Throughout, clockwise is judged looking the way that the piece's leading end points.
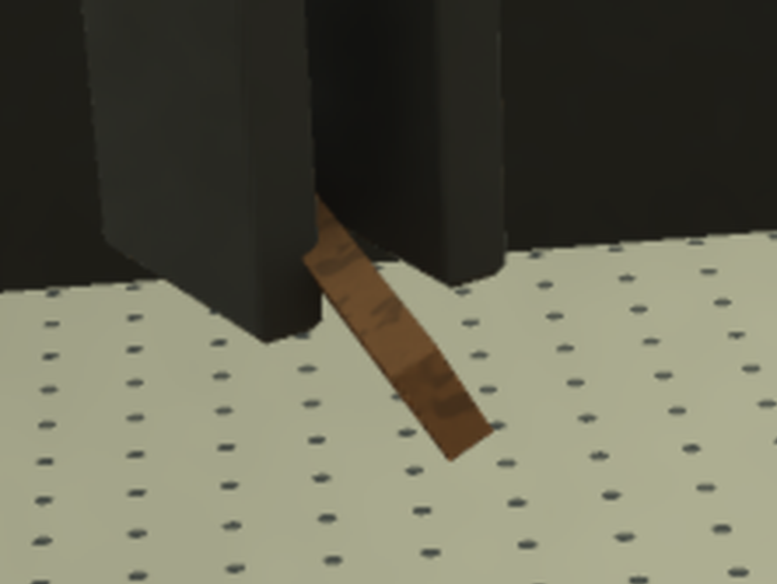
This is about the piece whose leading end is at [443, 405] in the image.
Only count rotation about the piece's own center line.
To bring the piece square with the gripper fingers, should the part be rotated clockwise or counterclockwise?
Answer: Counterclockwise
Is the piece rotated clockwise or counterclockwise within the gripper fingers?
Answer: Clockwise
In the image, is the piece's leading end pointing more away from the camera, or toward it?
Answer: Toward
